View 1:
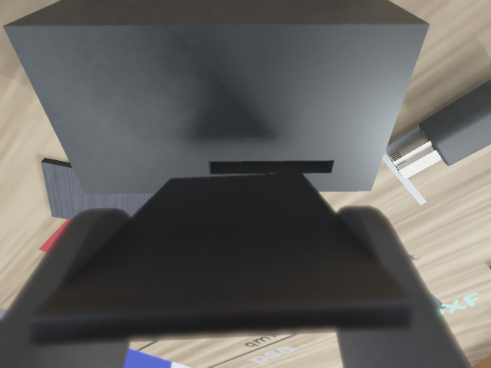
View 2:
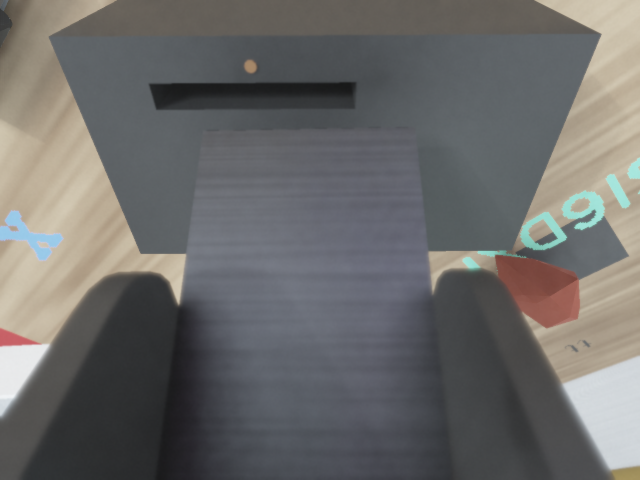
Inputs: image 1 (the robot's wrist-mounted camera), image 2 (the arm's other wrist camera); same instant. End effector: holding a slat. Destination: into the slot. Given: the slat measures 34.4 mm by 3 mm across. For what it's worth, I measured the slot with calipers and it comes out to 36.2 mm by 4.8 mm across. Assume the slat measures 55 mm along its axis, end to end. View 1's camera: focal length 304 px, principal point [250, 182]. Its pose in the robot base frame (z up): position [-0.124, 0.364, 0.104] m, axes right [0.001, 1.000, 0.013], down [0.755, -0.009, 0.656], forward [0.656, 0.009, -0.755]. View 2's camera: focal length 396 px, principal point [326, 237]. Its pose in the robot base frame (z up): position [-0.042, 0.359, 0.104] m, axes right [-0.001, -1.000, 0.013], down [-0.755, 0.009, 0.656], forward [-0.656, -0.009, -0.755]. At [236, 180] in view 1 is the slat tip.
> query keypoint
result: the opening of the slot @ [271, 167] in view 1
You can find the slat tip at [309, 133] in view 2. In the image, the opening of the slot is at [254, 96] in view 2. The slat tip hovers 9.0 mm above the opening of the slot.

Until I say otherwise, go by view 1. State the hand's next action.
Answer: Swing the slat's back end 27° farther from the camera, pivoting on its tip. Move the slat 9.7 mm right and 3.1 mm farther from the camera. Then guide it straight in.
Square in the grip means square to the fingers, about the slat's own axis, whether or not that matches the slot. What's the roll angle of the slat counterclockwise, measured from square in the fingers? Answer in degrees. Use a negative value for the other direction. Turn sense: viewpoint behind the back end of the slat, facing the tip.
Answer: 2
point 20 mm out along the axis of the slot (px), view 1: [276, 218]
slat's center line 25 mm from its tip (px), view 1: [233, 213]
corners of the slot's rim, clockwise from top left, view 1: [208, 161], [334, 160], [331, 173], [210, 174]
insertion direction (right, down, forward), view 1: [-0.01, -0.66, 0.75]
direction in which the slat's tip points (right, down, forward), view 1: [-0.02, -0.24, 0.97]
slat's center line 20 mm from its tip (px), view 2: [307, 246]
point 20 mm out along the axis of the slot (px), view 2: [236, 151]
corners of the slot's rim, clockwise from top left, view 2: [148, 83], [356, 82], [355, 108], [156, 110]
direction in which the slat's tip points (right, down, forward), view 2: [0.00, -0.93, 0.38]
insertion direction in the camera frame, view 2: [-0.01, -0.66, 0.75]
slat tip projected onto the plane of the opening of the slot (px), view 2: [310, 111]
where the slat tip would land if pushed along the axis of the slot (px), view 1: [237, 160]
